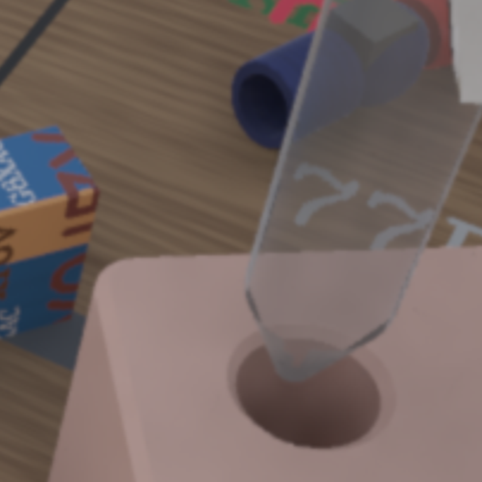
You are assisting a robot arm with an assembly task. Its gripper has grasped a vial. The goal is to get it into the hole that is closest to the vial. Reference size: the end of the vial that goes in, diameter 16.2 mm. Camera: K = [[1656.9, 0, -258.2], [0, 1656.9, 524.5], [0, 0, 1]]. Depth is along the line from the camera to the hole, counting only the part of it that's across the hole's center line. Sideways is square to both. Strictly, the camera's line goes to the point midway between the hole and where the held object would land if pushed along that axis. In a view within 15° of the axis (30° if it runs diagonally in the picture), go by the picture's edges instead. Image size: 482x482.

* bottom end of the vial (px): (293, 367)
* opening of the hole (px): (310, 385)
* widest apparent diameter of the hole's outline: 149 px
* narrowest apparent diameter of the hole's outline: 106 px
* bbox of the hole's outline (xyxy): [238, 331, 383, 441]
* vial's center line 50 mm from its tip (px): (408, 46)
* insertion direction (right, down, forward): [0.01, 0.57, 0.82]
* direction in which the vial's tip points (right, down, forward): [0.08, 0.50, 0.86]
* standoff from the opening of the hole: 2.7 mm
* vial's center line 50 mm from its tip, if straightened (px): (437, 10)
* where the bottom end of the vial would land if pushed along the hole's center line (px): (287, 382)
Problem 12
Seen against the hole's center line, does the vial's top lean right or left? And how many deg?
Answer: left, 1°
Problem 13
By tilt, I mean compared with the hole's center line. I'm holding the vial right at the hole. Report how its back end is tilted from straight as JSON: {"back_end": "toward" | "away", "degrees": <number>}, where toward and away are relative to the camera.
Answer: {"back_end": "toward", "degrees": 7}
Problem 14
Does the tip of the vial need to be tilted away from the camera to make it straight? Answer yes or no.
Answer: no
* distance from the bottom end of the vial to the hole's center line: 2.7 mm
